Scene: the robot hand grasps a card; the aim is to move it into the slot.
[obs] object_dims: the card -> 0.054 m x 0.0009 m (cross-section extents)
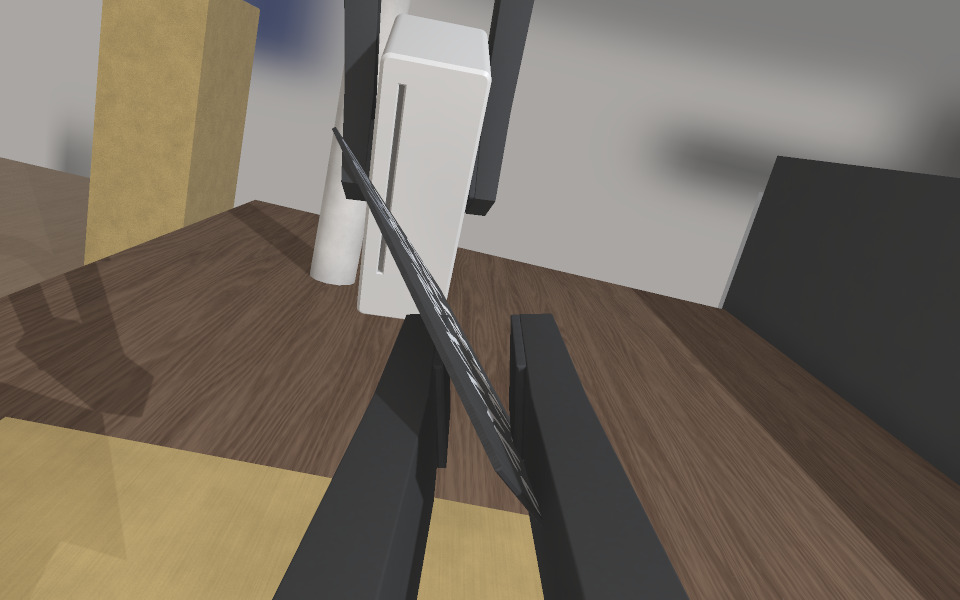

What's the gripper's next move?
Tilt the card's rear end 21° to the left, pivoting on its leading end. Roll it 34° clockwise, as seen from its rear end. Shift the card 2 mm to the left and 3 mm further from the camera. Then guide it straight in.

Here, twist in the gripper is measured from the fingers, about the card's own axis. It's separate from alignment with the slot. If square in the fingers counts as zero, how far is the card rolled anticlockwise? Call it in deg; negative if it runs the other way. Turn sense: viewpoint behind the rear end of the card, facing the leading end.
+22

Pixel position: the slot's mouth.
(389, 188)

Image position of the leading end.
(393, 219)

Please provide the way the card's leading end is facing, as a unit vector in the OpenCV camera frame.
[-0.37, -0.62, 0.69]

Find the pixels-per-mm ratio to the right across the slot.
3.9

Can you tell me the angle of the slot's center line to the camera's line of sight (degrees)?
28°

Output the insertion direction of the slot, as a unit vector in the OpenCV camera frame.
[-0.02, -0.61, 0.79]
